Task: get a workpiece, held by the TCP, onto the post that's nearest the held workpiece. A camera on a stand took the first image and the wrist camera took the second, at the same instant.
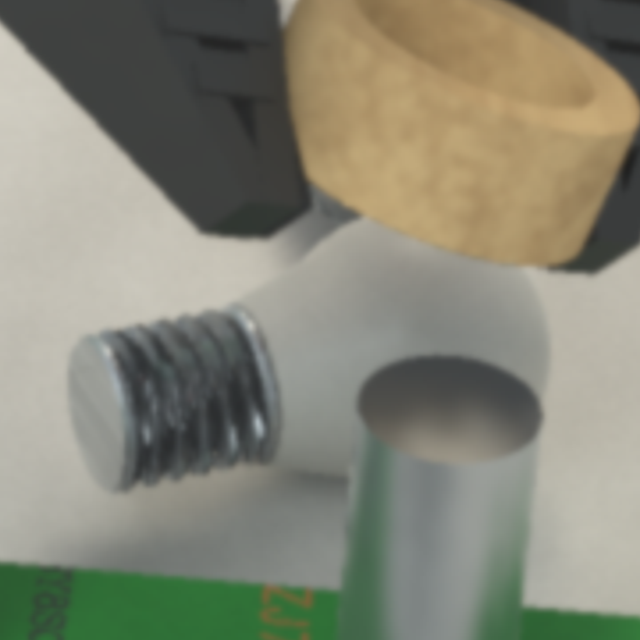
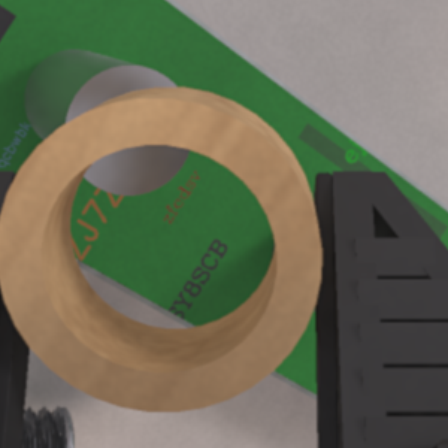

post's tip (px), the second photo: (130, 131)
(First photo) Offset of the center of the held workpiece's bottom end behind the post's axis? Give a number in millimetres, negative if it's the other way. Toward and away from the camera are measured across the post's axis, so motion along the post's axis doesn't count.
5.6
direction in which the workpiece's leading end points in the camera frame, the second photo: [0.00, -0.25, 0.97]
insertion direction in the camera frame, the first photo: [-0.06, 0.88, 0.46]
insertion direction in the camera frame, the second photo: [-0.37, -0.25, 0.89]
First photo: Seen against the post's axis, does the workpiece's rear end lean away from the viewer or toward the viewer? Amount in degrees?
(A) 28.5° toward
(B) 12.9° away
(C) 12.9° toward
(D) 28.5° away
B
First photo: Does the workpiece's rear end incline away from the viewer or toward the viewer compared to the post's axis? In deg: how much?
away, 12.9°
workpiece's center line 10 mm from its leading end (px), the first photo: (469, 54)
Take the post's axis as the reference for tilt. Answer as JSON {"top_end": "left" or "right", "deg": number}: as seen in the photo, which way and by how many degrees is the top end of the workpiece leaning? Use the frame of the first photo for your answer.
{"top_end": "right", "deg": 17.8}
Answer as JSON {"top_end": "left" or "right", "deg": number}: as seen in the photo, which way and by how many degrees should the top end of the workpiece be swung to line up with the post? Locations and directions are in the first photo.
{"top_end": "left", "deg": 17.8}
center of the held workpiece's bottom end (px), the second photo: (173, 230)
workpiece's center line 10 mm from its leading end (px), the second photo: (160, 259)
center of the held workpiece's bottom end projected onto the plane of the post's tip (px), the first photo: (398, 358)
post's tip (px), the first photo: (450, 408)
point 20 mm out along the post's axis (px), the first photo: (473, 174)
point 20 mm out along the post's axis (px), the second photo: (186, 162)
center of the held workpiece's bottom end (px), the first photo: (415, 176)
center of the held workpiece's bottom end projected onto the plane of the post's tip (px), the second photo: (132, 196)
